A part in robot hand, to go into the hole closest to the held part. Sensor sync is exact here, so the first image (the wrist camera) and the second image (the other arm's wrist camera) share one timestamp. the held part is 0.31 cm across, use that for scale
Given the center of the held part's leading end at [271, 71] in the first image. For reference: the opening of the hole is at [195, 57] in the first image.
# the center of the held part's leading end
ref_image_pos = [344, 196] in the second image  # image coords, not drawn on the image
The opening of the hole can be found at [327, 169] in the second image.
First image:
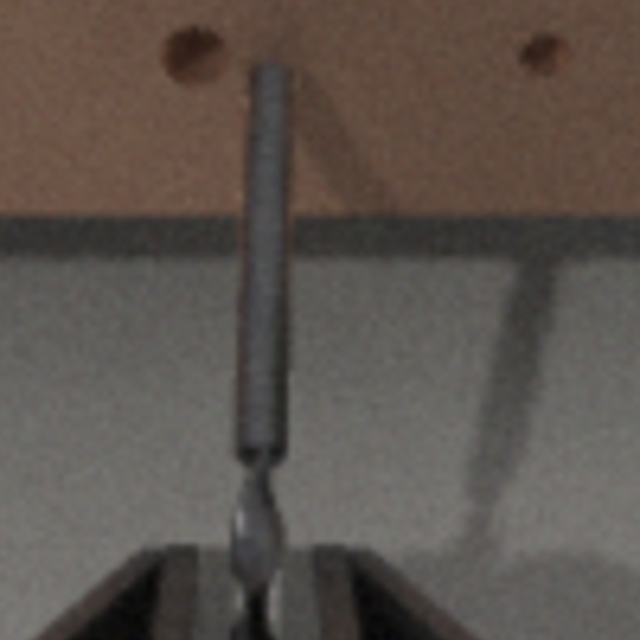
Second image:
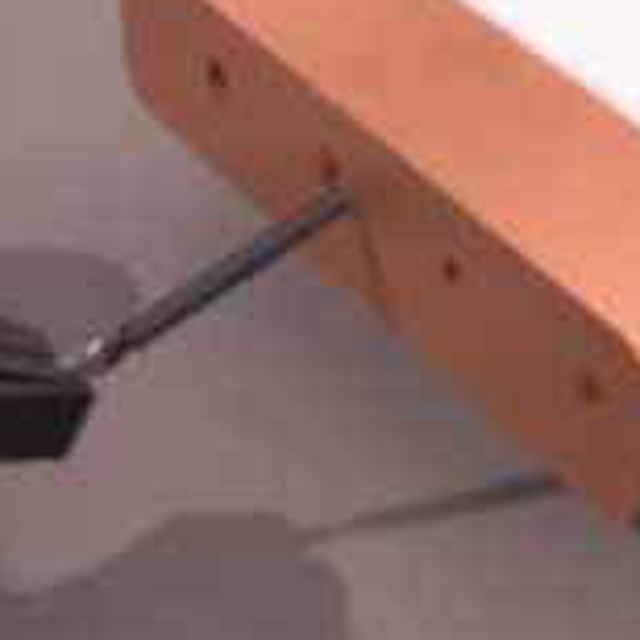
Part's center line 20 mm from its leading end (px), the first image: [262, 363]
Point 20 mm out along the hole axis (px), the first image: [188, 268]
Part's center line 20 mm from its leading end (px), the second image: [178, 306]
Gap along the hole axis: 1.0 mm
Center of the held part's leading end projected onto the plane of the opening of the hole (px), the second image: [352, 193]
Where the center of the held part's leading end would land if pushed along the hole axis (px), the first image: [271, 62]
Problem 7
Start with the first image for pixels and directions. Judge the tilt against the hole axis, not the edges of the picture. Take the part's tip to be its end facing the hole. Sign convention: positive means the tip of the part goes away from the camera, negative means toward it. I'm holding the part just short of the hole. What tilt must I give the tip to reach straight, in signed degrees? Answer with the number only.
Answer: 20
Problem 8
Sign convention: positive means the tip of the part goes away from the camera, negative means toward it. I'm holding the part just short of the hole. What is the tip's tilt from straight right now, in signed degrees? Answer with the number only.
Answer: -20
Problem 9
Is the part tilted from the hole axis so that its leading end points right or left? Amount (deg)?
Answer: Right, 1°
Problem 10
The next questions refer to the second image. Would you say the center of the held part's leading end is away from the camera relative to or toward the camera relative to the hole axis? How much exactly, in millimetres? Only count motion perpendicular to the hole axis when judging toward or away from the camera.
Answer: Toward, 3.4 mm
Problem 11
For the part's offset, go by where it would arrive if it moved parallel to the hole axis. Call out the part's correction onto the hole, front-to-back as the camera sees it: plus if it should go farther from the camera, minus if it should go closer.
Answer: +3.4 mm
